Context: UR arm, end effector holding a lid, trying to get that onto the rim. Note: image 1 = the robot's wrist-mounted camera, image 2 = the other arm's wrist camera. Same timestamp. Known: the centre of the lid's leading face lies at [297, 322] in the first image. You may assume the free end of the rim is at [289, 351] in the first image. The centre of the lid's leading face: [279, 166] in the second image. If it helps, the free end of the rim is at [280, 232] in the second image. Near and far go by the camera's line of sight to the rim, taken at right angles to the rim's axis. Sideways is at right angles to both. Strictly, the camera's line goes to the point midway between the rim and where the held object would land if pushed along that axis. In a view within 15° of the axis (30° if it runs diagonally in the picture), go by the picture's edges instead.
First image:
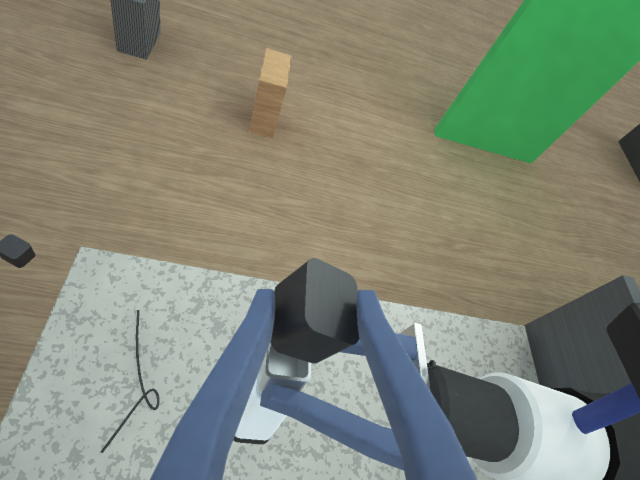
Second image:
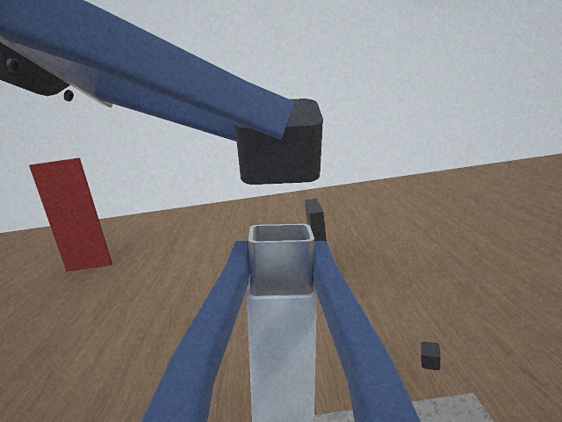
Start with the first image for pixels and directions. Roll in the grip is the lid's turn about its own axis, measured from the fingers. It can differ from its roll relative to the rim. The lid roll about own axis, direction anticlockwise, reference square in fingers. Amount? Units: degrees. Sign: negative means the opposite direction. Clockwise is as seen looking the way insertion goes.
-1
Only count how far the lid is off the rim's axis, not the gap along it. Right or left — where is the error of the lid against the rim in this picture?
Left
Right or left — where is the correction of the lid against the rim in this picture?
Right
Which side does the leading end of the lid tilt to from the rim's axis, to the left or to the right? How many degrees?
Left, 20°
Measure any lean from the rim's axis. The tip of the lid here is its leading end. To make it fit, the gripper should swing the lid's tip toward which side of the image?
Right
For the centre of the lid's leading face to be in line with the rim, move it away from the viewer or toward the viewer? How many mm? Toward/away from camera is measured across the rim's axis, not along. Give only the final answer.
Away, 1.3 mm
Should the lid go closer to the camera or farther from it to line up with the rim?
Farther
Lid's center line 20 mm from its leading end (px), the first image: [326, 303]
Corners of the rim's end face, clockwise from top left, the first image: [269, 322], [311, 328], [310, 382], [264, 376]
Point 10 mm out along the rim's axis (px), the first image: [294, 342]
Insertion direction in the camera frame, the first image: [-0.29, 0.62, 0.73]
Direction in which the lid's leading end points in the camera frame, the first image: [-0.61, 0.49, 0.62]
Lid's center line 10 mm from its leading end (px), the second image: [278, 145]
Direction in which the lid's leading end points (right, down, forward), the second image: [0.02, 0.79, 0.61]
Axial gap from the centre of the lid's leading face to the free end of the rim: 28.7 mm
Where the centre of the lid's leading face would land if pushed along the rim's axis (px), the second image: [280, 230]
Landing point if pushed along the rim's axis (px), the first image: [283, 350]
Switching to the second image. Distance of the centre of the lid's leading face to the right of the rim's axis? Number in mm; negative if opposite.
-0.2
